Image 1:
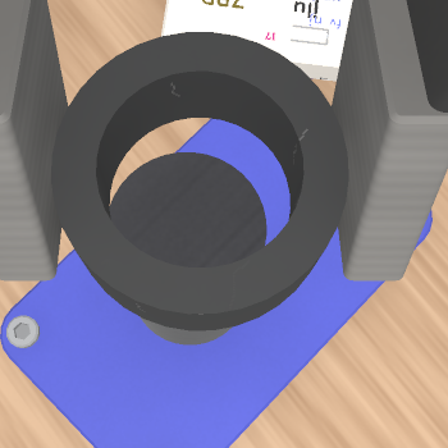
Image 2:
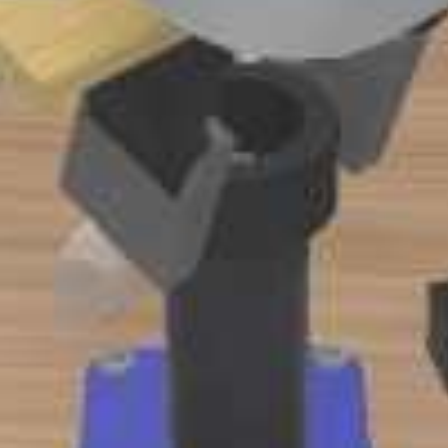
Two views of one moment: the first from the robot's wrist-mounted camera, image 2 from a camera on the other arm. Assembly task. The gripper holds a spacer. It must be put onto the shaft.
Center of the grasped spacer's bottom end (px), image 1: [199, 201]
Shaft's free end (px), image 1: [186, 227]
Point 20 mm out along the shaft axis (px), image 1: [183, 185]
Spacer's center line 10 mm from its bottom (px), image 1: [199, 177]
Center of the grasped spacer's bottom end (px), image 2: [228, 196]
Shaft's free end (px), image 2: [235, 248]
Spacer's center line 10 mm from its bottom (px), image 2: [227, 140]
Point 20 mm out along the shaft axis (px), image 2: [234, 140]
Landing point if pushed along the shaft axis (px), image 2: [229, 255]
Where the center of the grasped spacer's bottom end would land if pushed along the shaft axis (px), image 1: [199, 223]
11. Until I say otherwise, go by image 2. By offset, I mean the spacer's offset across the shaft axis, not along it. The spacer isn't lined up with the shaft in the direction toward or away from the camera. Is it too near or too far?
Too near
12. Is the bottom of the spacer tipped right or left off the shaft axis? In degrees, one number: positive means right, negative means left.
0
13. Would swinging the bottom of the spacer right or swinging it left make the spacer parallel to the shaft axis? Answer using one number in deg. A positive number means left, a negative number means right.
0
